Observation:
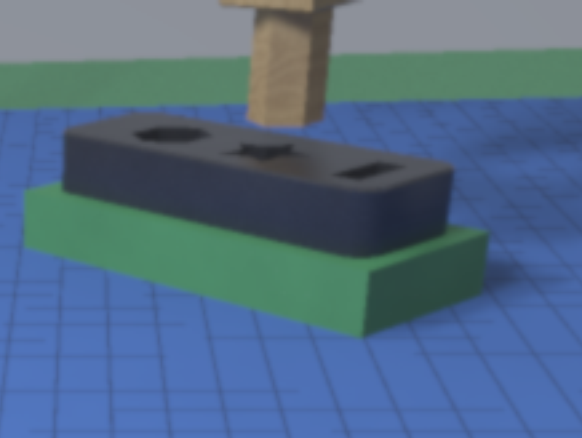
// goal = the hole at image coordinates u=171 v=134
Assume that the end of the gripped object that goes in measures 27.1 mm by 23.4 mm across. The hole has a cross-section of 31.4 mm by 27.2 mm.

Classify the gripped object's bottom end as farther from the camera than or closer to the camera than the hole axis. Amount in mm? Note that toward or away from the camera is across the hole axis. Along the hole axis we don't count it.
Unclear from this view: probably between 22.0 mm closer and 3.0 mm closer. I'd look again from closer, or from another side.
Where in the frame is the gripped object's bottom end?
(285, 120)
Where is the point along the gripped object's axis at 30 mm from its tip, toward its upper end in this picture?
(292, 33)
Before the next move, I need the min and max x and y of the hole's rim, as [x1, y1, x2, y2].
[132, 126, 212, 143]
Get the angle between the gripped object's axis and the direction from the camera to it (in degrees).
79 deg
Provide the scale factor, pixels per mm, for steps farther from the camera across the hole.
0.6
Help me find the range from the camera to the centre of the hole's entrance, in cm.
65.9 cm
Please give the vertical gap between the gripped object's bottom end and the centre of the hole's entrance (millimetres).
6.6 mm
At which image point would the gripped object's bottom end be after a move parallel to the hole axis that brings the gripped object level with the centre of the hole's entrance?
(283, 138)
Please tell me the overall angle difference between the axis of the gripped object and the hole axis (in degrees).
0 deg
